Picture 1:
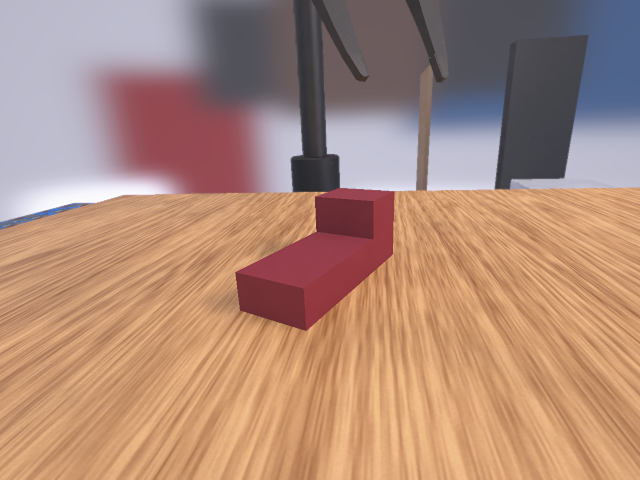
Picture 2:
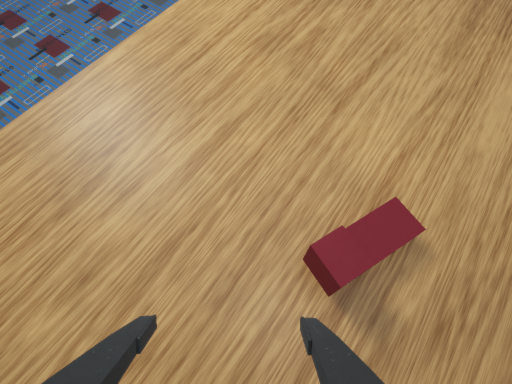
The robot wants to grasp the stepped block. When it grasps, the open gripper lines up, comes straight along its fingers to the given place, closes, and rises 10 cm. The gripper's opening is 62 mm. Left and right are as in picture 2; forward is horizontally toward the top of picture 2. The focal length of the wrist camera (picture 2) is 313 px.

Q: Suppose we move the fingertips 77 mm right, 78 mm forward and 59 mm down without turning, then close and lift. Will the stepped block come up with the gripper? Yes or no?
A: No
